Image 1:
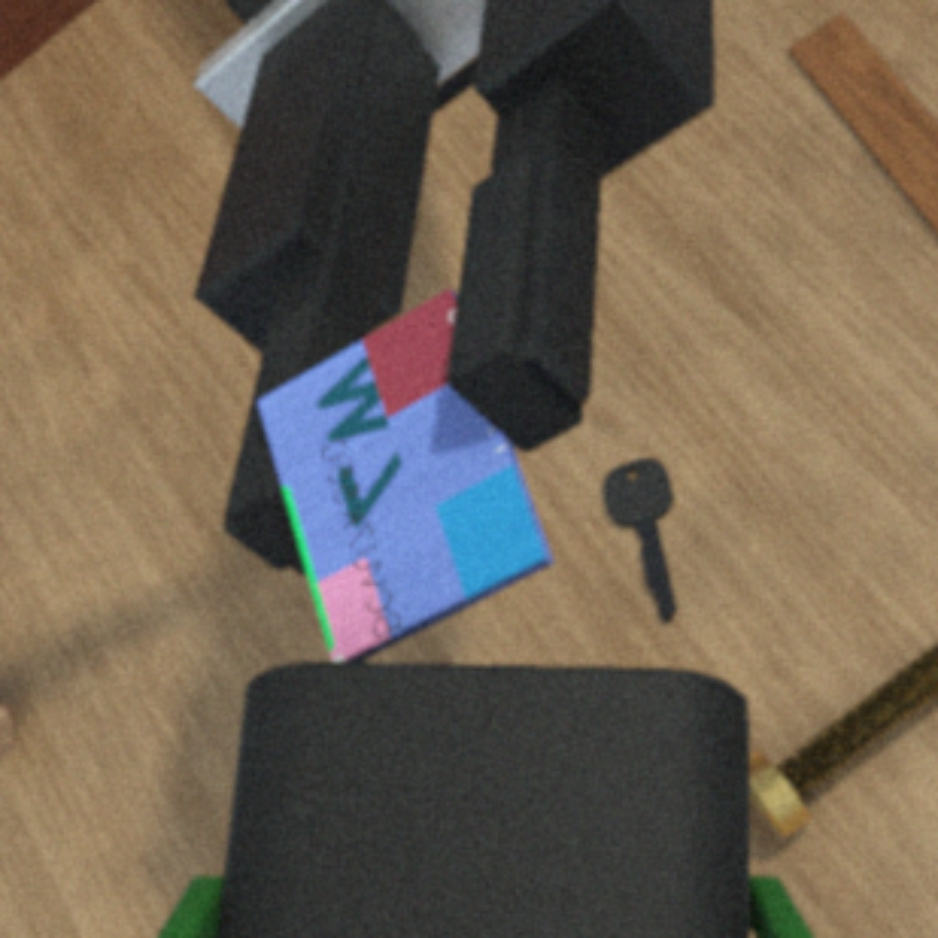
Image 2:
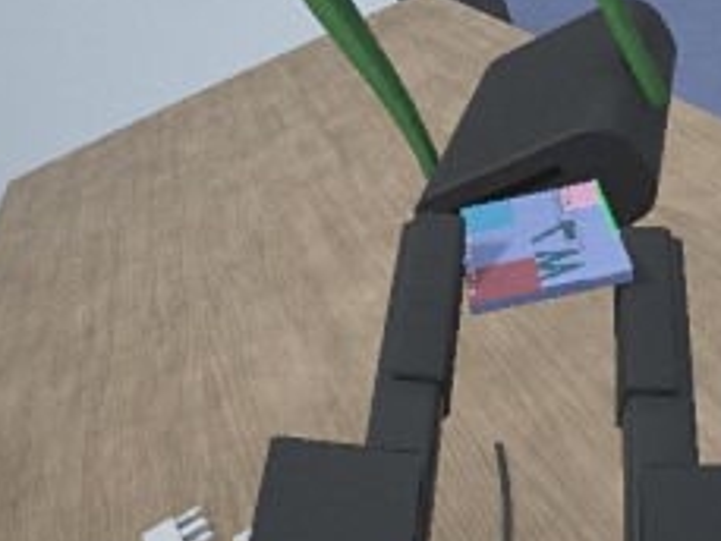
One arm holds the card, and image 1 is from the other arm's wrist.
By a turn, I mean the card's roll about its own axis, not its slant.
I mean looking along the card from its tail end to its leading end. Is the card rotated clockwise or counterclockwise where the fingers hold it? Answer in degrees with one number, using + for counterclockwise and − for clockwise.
13.8

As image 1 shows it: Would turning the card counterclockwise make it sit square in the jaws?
yes

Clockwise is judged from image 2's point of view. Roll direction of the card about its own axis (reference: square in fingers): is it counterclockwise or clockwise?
counterclockwise

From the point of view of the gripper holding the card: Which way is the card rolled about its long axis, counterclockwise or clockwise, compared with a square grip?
counterclockwise
